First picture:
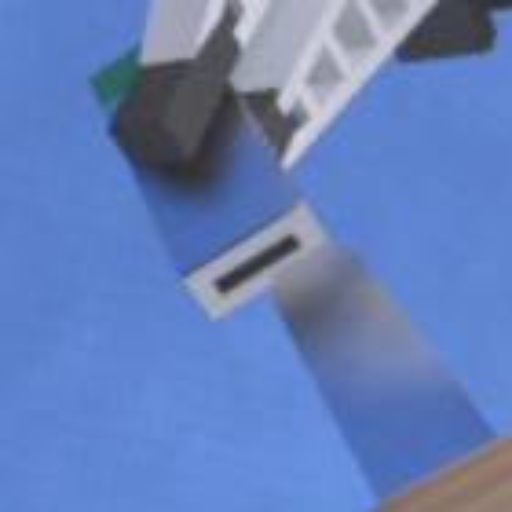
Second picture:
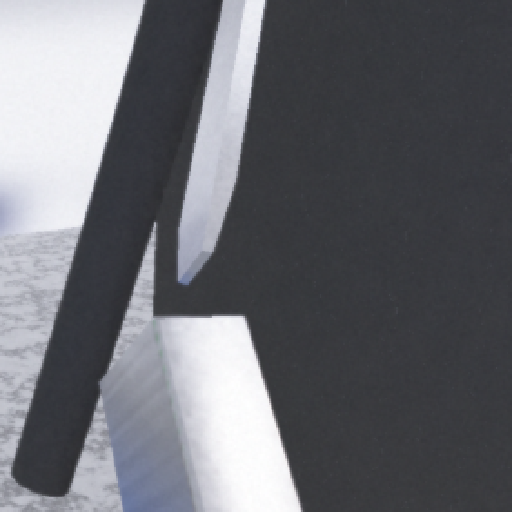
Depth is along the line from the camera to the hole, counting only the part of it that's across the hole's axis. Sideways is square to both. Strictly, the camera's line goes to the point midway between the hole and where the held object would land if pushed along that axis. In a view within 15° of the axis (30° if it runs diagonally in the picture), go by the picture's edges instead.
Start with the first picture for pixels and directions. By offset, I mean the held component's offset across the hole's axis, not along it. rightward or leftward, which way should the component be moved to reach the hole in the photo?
leftward

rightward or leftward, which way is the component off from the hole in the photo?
rightward

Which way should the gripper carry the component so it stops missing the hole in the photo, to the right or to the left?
It should carry it to the left.

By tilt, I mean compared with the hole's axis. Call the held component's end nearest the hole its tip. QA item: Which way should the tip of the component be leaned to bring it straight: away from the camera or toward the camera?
The tip should be leaned 21° toward the camera.

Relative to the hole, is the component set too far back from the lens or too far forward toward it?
Too far forward toward the lens, 3.1 mm.

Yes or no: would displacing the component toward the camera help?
No
